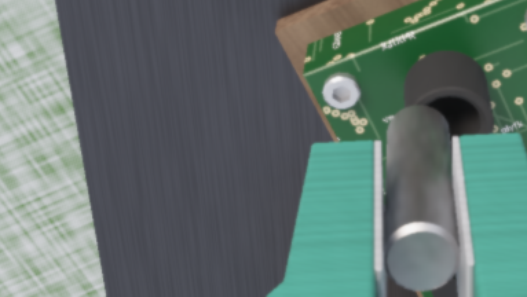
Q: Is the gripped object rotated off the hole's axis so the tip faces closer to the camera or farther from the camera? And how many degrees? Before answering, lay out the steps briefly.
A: Tip at (418, 131)
30 mm back along its center line: (420, 232)
If it were straight, that would be at (424, 250)
The difference has a component of 17.9 px closer to the camera
At about 5.6 px/mm, that's 17.9 / 5.6 = 3.2 mm
Its back end leans asin(3.2 / 30) = 6° that way, so its tip points farther from the camera
=> farther, 6 deg

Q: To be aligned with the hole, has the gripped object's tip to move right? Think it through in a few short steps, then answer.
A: Tip at (418, 131), hole at (449, 126)
Gap along the axis ≈ 0.6 mm
Pushed straight in, it lands at (418, 129)
Its miss has a component of 31.6 px left
Scale that way ≈ 5.71 px/mm
Offset = 31.6 / 5.71 = 5.5 mm
=> yes

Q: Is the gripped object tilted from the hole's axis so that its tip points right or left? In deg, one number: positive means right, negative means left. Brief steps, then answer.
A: Tip at (418, 131)
30 mm back along its center line: (420, 232)
If it were straight, that would be at (424, 250)
The difference has a component of 2.1 px left
At about 6.92 px/mm, that's 2.1 / 6.92 = 0.3 mm
Its back end leans asin(0.3 / 30) = 1° that way, so its tip points right
=> 1

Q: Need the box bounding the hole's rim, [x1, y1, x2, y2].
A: [418, 99, 481, 153]

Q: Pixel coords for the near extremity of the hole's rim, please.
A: (447, 99)

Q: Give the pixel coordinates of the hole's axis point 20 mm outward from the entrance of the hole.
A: (457, 200)

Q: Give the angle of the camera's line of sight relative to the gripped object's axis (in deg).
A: 28 deg
